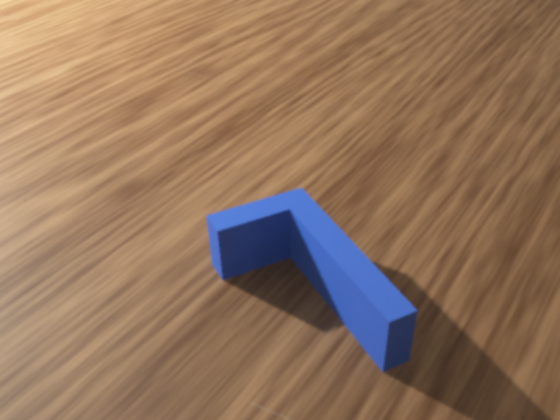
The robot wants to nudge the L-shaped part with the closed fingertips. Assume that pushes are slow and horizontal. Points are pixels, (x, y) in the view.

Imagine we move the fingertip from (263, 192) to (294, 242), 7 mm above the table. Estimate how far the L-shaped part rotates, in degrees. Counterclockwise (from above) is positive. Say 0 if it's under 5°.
0
